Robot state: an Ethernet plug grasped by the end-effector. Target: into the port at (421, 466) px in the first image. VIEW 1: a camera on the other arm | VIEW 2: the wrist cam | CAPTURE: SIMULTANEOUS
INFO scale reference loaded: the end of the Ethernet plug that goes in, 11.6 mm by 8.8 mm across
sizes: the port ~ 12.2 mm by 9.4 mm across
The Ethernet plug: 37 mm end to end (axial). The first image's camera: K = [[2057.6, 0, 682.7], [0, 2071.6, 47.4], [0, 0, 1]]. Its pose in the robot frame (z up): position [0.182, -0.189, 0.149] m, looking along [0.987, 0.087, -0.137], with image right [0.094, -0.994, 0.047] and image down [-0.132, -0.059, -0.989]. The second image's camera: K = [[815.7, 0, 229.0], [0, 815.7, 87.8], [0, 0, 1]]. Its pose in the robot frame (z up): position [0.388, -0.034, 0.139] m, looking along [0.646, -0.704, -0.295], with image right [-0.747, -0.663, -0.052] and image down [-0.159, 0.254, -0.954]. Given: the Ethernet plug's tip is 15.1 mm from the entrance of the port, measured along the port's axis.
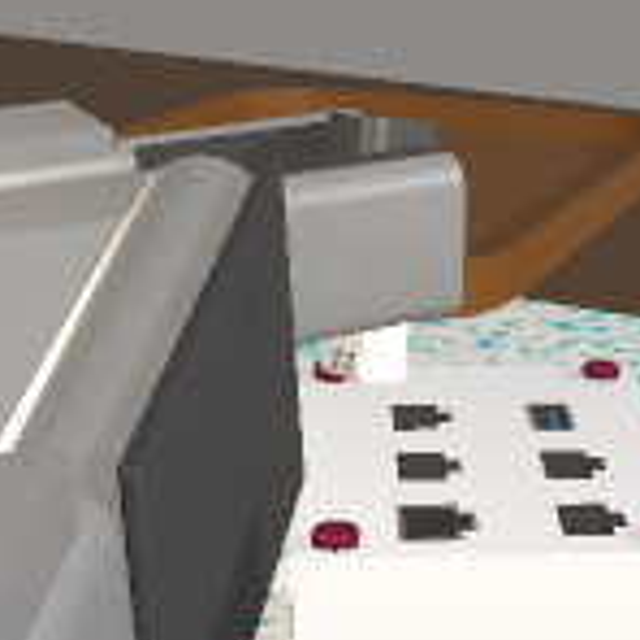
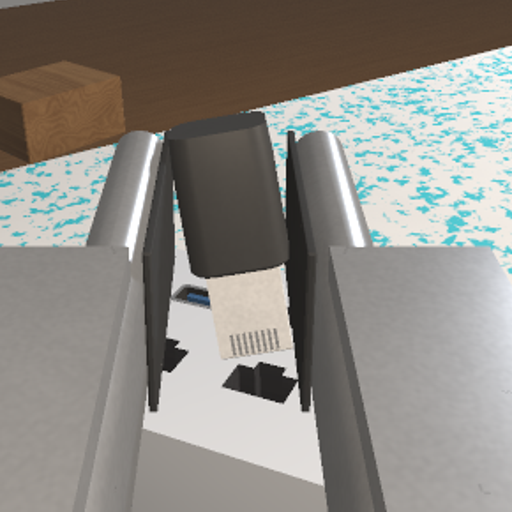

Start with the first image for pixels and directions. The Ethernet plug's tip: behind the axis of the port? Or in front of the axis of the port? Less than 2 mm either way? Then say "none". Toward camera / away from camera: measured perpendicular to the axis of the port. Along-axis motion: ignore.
In front
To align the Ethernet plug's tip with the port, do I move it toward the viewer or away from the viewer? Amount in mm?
Away, 5 mm
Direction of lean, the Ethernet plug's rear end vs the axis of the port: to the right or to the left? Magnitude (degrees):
Right, 3 degrees
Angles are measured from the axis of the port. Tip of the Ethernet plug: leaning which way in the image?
Left
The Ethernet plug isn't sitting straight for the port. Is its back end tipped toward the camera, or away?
Away
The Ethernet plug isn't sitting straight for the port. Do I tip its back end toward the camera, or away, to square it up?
Toward
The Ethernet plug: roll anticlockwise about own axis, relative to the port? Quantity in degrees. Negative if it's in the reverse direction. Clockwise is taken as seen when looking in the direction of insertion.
+26
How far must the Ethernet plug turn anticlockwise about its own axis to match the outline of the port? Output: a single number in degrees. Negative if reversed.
-26
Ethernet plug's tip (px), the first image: x=361, y=375
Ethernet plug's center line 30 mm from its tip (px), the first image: x=379, y=167
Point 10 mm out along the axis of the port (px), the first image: x=423, y=400
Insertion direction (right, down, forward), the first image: [-0.05, 0.99, 0.14]
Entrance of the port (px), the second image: x=260, y=383
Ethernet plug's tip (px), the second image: x=256, y=345
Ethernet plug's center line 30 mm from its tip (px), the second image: x=224, y=169
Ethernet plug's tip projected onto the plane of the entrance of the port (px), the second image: x=260, y=422
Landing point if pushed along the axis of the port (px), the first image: x=358, y=477
